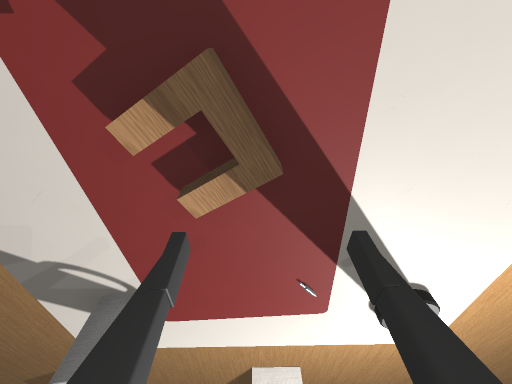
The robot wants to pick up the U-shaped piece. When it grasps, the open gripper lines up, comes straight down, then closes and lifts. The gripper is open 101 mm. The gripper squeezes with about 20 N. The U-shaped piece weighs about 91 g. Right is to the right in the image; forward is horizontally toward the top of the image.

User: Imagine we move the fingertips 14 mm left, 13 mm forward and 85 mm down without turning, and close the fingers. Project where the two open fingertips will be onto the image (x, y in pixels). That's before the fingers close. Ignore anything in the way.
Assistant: (193, 162) and (302, 161)

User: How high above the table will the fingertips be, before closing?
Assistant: 7 mm

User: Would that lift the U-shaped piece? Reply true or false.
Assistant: true
